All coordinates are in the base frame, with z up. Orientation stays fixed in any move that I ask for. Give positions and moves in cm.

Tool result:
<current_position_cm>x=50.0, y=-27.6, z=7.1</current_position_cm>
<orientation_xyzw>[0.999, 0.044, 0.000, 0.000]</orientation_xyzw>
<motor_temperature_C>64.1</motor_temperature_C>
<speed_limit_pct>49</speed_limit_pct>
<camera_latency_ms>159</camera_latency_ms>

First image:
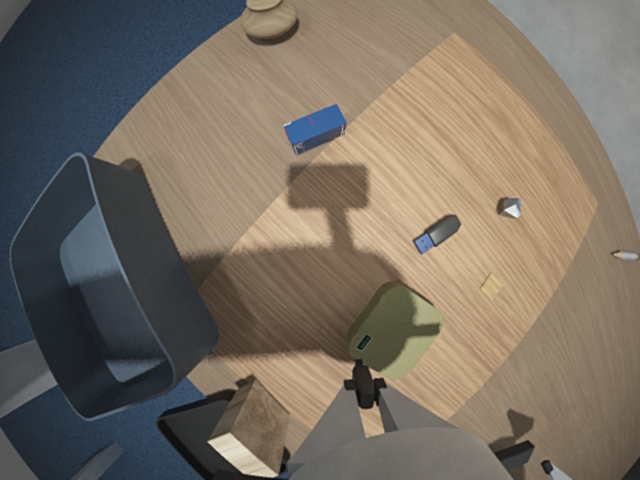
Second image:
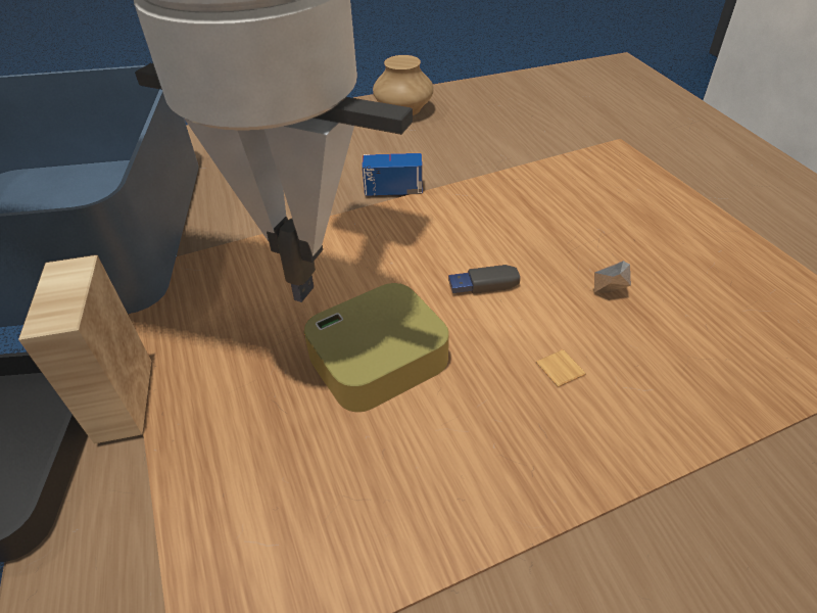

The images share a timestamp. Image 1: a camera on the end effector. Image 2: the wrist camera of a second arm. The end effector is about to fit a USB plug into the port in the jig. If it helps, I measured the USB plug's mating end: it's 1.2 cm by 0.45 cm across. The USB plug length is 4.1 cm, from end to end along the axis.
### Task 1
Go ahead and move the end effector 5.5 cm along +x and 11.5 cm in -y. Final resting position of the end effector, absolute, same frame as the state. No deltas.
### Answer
x=55.5, y=-39.1, z=7.1
